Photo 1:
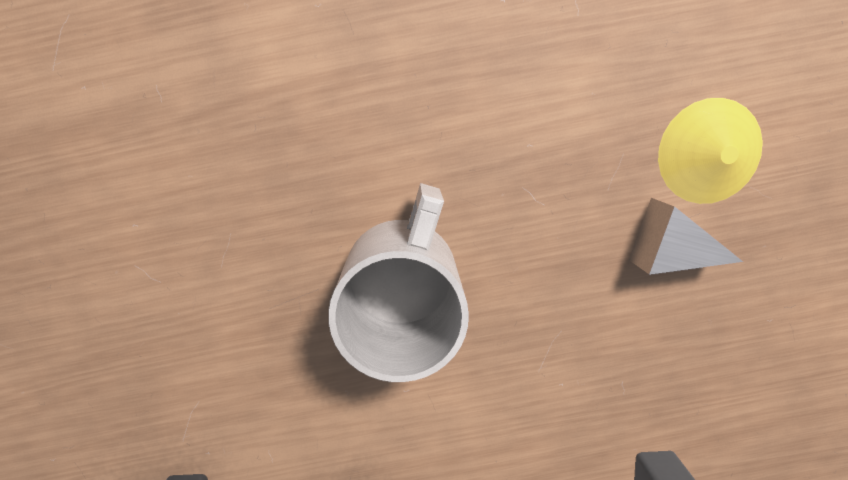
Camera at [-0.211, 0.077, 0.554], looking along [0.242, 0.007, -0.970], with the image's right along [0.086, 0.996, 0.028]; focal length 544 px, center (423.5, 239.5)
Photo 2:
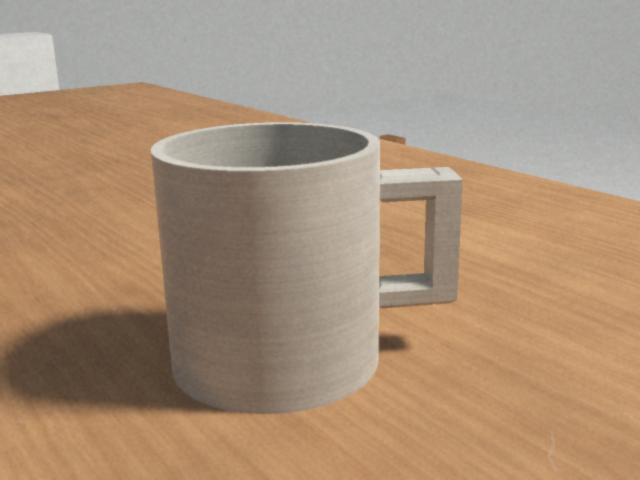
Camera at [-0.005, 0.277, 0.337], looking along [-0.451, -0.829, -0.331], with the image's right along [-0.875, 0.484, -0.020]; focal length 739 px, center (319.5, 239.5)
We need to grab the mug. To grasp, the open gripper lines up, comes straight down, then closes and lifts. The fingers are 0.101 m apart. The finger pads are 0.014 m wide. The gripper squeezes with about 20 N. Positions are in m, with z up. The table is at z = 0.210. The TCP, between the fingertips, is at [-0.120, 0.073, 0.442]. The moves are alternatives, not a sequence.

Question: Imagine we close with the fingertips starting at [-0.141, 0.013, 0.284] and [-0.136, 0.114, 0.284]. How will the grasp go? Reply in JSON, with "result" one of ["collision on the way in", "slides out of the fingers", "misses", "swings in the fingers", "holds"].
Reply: {"result": "slides out of the fingers"}

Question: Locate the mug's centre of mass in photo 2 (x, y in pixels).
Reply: [289, 270]

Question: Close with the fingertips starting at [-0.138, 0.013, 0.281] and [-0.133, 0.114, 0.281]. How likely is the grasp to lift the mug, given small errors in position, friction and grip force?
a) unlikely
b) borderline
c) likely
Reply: a

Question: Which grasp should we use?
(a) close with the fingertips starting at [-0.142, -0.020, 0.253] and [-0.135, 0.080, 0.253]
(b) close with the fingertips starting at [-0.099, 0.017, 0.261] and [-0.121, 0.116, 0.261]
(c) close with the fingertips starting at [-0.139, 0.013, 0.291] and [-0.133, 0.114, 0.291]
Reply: (b)

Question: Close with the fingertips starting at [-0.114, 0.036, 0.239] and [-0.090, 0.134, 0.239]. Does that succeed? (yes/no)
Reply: no

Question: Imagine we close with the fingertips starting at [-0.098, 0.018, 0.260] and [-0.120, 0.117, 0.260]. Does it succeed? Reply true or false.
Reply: true

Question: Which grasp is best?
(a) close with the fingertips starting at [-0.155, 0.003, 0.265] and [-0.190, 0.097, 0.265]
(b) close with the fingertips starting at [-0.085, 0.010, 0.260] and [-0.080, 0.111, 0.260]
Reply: (b)
